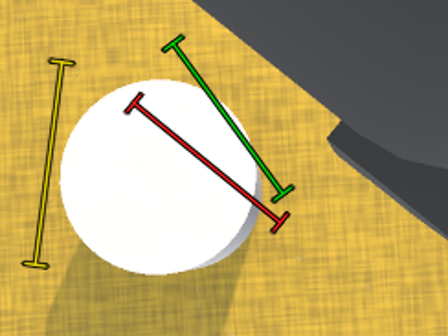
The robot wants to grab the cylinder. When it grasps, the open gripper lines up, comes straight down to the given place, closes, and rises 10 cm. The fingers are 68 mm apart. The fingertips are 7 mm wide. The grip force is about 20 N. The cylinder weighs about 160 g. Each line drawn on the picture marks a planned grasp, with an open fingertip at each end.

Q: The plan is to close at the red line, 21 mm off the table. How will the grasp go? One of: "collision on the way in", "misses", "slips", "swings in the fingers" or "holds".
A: holds
